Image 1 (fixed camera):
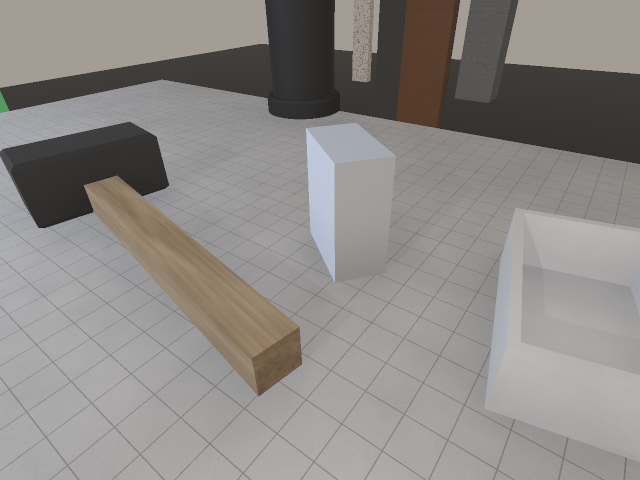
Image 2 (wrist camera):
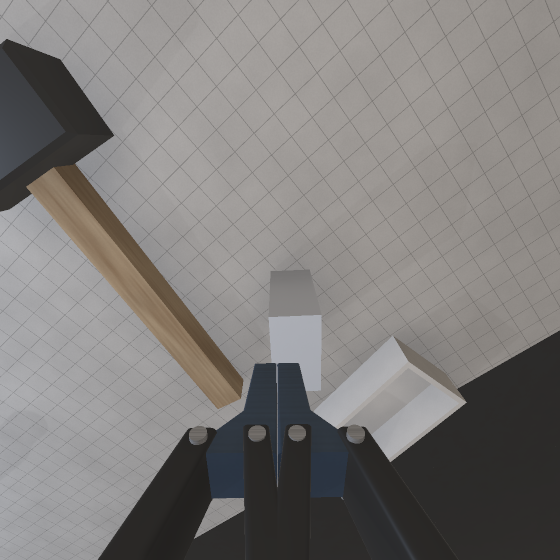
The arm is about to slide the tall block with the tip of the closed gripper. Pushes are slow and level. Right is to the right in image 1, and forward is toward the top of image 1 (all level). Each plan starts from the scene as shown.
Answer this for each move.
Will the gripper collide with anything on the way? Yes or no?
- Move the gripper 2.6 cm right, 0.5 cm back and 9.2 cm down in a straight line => Yes
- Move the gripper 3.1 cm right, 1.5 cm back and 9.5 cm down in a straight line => Yes
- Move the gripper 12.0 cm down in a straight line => Yes
